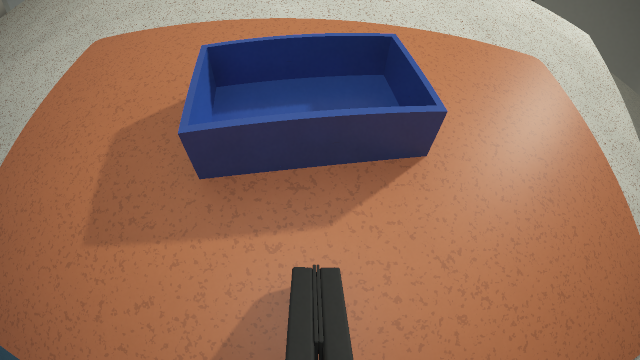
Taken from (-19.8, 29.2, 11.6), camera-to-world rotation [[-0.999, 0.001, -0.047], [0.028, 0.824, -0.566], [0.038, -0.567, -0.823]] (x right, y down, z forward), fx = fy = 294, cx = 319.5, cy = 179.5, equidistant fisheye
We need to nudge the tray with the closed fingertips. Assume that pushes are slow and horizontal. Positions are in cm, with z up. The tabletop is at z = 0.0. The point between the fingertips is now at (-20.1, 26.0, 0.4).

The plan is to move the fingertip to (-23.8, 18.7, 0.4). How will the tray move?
It slides, and turns counterclockwise by about 15° (seen from above).

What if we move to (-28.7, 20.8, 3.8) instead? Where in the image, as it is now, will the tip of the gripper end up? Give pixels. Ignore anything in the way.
(502, 124)
